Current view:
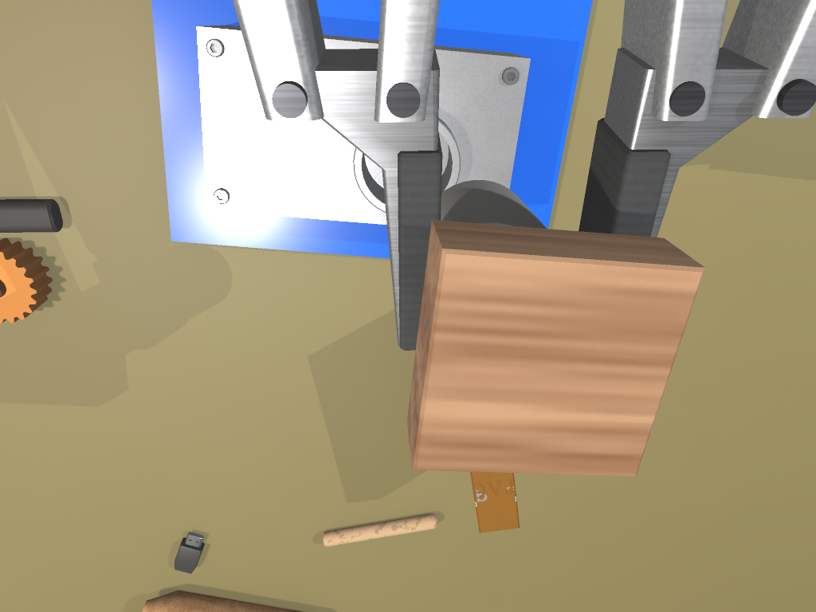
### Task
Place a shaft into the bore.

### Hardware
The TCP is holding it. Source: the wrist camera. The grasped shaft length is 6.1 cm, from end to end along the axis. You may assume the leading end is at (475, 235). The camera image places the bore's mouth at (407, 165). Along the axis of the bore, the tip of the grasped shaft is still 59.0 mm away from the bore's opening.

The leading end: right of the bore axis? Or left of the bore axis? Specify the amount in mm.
Right, 15.3 mm
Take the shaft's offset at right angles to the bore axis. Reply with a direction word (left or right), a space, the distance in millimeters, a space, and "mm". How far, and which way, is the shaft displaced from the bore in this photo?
right 15.3 mm
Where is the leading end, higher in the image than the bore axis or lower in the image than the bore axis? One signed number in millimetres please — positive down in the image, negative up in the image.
+3.4
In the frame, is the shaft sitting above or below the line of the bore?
Below
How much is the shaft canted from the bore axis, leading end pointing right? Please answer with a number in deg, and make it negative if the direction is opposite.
-4
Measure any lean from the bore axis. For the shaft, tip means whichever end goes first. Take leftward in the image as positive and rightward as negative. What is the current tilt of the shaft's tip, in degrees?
4°
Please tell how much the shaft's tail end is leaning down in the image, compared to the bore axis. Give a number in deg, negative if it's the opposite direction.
0
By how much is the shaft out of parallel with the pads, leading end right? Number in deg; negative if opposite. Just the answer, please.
-4
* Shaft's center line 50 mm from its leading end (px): (530, 338)
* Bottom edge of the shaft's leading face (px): (472, 287)
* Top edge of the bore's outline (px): (406, 118)
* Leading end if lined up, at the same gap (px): (409, 222)
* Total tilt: 4°
